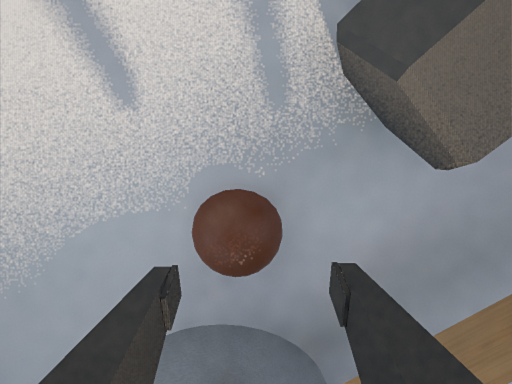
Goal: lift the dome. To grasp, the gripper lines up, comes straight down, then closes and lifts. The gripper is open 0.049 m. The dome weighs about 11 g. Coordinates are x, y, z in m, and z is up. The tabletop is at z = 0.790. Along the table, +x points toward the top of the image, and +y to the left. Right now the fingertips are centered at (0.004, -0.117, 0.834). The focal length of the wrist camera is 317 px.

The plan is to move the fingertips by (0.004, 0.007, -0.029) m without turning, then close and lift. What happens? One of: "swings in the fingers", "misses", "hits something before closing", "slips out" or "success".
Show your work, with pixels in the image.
Open fingertips: (177, 224) and (297, 222)
Their height above the table: 0.014 m
Way in: clear.
The fingers overlap it by 0.006 m from their tips.
They meet a corner or a slope.
That's too steep for friction to hold.
Answer: slips out
